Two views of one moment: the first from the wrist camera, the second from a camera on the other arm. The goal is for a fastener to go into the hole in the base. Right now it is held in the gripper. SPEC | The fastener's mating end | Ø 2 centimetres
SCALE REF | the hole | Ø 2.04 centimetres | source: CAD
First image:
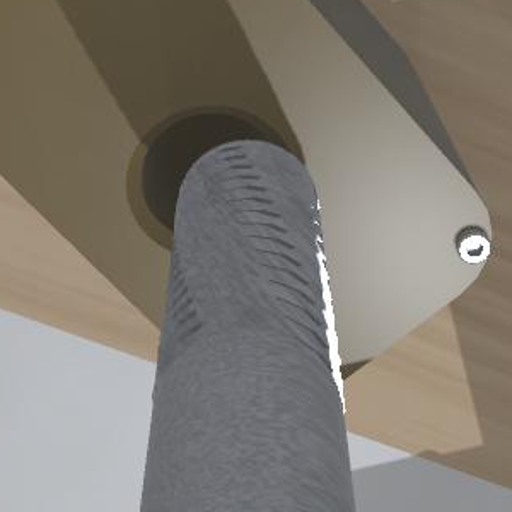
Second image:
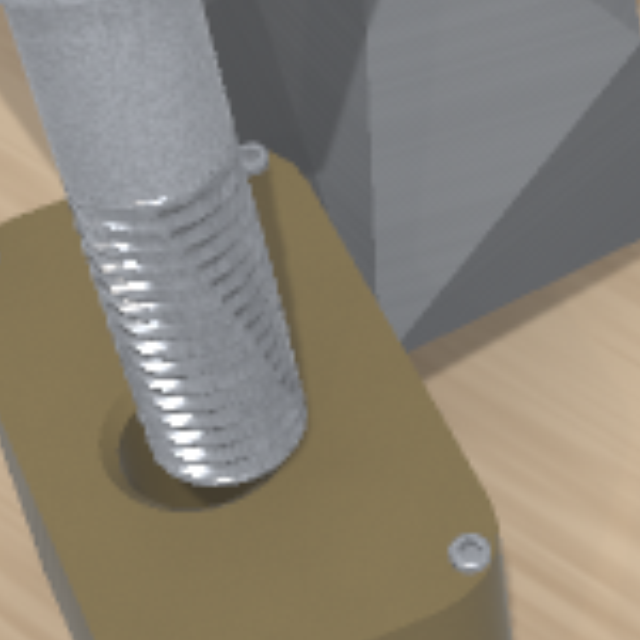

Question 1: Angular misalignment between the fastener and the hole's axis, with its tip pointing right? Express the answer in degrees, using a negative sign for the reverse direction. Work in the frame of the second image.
2

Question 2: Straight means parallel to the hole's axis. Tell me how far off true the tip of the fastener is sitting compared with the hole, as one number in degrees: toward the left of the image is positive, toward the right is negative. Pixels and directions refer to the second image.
-2°

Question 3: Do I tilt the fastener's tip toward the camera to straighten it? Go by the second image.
No.

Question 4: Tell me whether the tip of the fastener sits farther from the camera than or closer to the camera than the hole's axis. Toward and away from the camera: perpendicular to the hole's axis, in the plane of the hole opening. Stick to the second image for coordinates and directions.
Closer

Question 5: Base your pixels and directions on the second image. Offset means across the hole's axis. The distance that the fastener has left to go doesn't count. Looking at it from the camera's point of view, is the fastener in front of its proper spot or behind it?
front
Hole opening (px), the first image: (211, 184)
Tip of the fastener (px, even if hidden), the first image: (247, 201)
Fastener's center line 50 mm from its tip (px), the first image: (247, 426)
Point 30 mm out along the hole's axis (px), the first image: (216, 298)
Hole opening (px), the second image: (197, 432)
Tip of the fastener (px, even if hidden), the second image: (229, 426)
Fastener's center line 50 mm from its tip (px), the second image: (140, 130)
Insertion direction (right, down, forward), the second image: [0.05, 0.65, 0.76]
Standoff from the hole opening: 4 mm
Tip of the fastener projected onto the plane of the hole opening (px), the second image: (233, 445)
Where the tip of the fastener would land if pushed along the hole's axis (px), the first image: (246, 189)

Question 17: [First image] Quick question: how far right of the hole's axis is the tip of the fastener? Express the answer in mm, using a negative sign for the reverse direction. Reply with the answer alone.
5
